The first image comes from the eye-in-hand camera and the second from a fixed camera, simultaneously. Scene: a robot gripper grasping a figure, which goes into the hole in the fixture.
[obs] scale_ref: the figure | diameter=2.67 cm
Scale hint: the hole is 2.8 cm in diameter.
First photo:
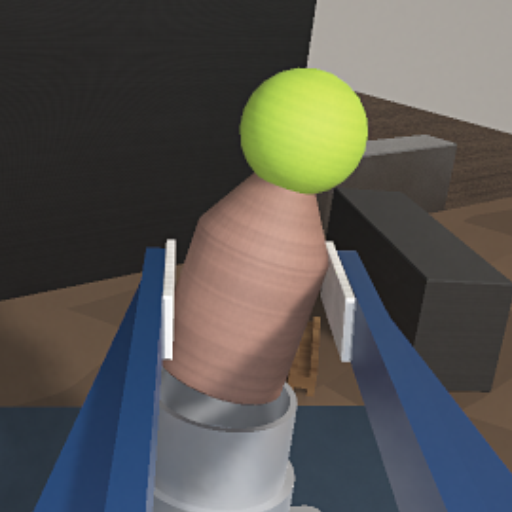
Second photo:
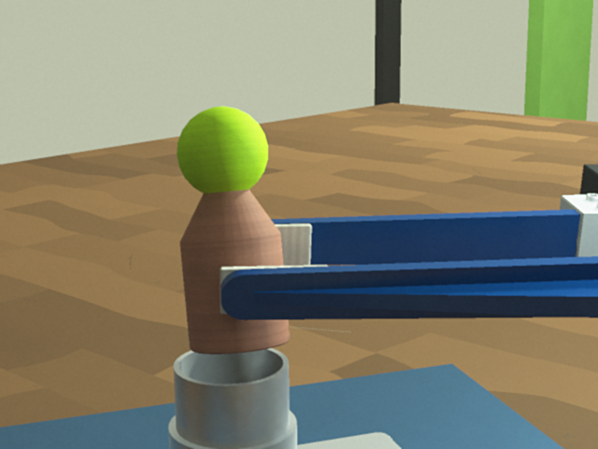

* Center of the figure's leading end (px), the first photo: (217, 370)
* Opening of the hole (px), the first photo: (222, 391)
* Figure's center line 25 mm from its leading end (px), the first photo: (258, 257)
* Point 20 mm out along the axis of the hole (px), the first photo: (234, 302)
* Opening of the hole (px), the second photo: (231, 363)
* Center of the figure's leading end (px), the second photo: (240, 344)
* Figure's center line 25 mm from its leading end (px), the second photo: (231, 251)
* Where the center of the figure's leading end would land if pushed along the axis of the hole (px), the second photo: (240, 365)
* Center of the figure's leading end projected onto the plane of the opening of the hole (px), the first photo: (214, 396)

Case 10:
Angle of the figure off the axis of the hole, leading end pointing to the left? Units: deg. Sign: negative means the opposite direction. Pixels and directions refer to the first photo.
+11

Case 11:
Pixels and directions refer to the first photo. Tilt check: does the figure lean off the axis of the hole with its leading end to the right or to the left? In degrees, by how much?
11 degrees left

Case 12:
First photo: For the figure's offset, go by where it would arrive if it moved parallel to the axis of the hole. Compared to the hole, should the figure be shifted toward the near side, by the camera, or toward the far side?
Toward the far side, 3 mm.

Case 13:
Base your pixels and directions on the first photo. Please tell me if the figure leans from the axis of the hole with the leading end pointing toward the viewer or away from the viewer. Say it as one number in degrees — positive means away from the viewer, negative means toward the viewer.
-4

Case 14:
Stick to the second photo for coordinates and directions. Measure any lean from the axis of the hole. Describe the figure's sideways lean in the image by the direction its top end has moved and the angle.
Left, 4°

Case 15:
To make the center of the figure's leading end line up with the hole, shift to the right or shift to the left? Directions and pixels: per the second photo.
Left

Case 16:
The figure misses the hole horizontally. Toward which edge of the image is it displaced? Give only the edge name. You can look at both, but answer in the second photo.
right
